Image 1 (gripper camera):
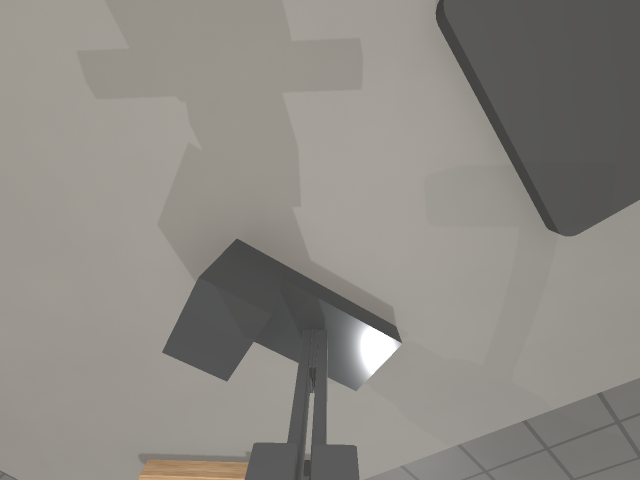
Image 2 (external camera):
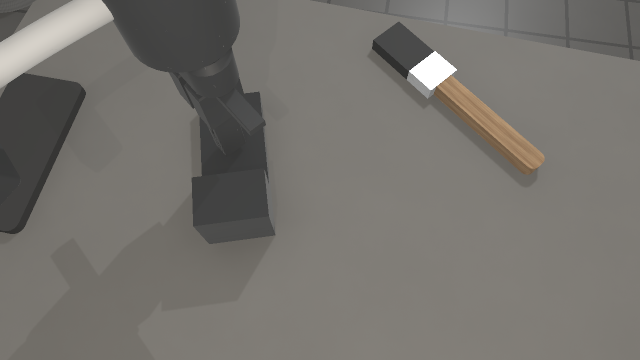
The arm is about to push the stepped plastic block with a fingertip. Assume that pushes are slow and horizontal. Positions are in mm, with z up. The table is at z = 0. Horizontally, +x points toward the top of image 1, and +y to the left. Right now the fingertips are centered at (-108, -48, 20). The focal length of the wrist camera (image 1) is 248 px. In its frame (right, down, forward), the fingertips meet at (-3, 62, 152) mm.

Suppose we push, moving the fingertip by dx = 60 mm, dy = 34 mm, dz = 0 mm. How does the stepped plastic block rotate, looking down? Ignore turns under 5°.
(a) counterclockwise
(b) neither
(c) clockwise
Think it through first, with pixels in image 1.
The push goes from (315, 341) to (251, 250).
In image 1, it goes mostly up.
The center of mass is at (276, 317). Projected to the push's height, it's at (275, 321).
The push's line passes right of the center of mass.
Pushing up, right of the center of mass, turns it counterclockwise.
Answer: a

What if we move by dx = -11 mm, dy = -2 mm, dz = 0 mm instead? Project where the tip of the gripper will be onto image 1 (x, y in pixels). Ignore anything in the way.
(319, 354)

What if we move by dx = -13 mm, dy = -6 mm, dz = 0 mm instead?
(325, 357)
